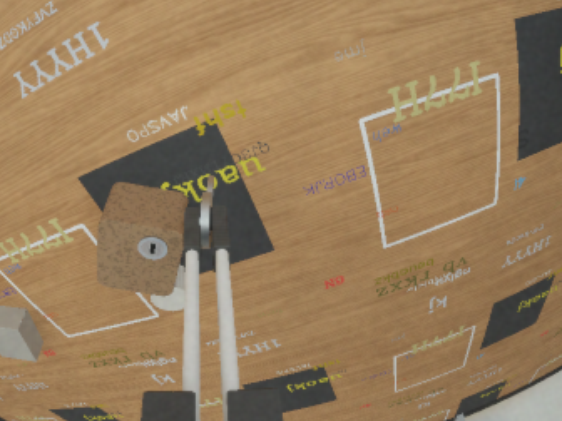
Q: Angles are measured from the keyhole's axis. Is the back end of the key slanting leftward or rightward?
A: It slants leftward.

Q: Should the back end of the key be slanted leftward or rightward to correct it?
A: It should be slanted rightward.

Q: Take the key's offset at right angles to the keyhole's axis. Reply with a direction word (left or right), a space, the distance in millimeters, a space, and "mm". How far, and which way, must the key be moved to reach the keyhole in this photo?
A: left 30.5 mm

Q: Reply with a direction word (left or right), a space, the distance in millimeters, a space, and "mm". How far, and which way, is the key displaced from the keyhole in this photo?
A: right 30.5 mm

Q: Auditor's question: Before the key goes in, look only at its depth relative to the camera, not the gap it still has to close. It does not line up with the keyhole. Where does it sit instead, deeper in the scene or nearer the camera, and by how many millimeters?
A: Nearer the camera, 57.3 mm

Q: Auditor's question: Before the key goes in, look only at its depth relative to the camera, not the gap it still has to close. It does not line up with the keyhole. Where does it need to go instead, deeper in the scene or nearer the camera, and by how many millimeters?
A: Deeper in the scene, 57.3 mm

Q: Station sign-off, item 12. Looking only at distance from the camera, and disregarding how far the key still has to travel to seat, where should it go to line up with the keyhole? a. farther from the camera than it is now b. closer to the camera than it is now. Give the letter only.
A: a
